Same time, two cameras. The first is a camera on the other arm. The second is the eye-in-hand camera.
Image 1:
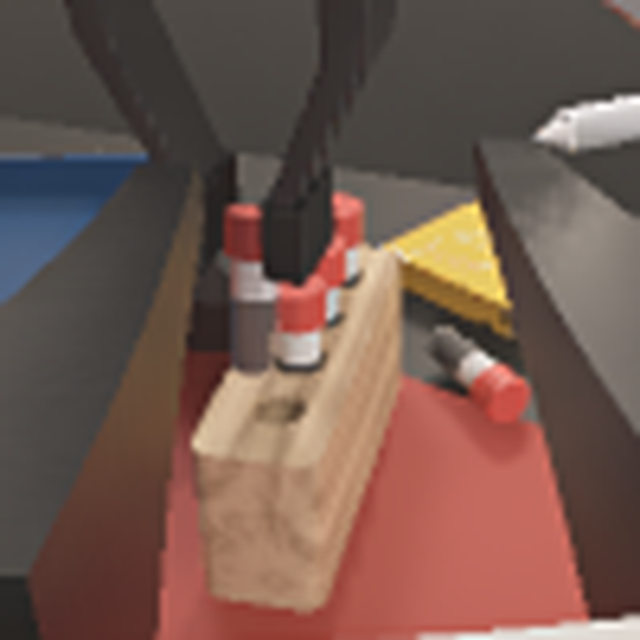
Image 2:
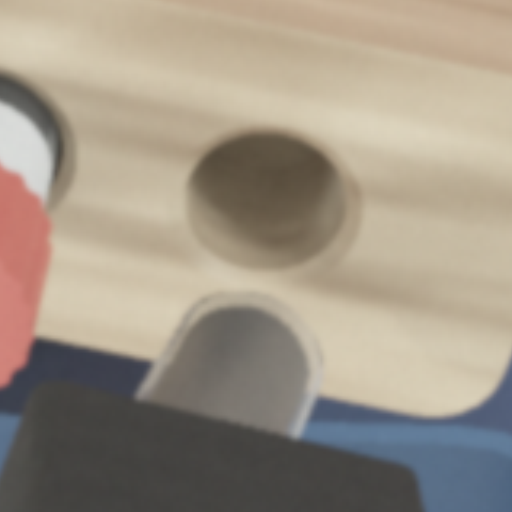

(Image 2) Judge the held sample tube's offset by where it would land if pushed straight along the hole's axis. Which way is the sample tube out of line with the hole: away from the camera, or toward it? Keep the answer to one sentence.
It is out of line away from the camera.
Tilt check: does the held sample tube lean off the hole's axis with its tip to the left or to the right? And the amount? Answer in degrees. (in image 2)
Right, 13.9°
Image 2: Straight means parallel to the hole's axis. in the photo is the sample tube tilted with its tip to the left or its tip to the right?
right
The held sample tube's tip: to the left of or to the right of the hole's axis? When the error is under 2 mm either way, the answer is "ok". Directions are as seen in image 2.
ok
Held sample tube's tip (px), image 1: [252, 370]
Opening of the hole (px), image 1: [277, 407]
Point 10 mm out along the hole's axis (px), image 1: [275, 373]
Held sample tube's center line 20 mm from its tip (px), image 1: [254, 290]
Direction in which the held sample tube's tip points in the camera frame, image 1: [-0.05, 0.97, 0.25]
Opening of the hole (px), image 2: [264, 211]
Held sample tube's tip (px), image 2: [251, 349]
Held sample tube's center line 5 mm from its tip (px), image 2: [233, 387]
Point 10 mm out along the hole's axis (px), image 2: [261, 284]
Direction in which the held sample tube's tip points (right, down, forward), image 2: [0.34, -0.51, 0.79]
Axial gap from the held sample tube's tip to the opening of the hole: 10.4 mm
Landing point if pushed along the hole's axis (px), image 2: [255, 271]
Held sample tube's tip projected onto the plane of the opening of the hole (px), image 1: [254, 406]
